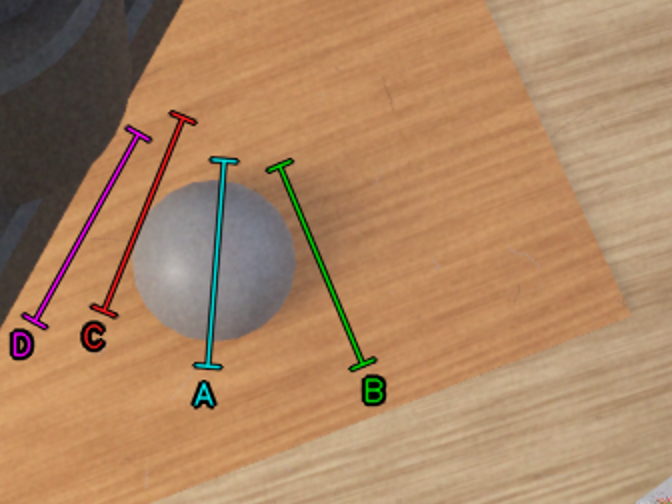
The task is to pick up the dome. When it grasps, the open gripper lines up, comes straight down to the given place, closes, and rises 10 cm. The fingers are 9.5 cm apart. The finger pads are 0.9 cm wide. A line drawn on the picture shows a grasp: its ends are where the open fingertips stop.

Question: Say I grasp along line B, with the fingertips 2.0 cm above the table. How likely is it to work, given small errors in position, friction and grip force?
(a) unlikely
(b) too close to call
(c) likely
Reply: a
